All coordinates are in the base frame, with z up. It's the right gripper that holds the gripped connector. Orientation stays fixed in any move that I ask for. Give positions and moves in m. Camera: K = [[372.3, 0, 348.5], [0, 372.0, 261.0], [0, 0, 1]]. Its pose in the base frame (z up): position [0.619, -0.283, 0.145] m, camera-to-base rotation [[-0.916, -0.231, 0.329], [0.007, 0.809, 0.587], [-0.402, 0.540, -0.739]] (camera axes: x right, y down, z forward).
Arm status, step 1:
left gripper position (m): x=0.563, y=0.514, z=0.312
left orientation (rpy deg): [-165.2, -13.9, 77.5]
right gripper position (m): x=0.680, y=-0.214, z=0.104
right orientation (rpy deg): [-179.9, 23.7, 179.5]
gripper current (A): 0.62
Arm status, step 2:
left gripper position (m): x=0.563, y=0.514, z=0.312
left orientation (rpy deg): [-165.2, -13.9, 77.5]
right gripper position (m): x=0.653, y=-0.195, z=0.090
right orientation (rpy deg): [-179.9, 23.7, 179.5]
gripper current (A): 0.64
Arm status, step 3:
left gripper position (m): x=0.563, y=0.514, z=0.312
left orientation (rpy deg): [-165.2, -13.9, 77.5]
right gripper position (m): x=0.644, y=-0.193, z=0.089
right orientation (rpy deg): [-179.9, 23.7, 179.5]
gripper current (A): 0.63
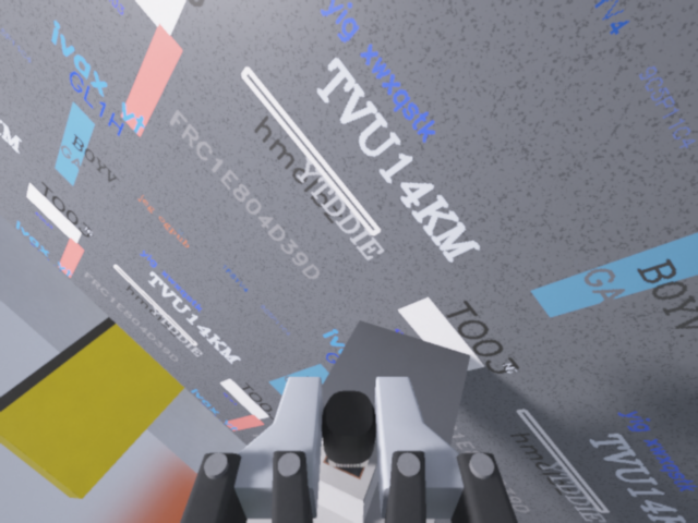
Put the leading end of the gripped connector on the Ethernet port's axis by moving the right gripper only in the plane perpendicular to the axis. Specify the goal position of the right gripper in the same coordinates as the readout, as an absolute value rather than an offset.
x=0.645, y=-0.193, z=0.089

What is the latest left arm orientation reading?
[-165.2, -13.9, 77.5]
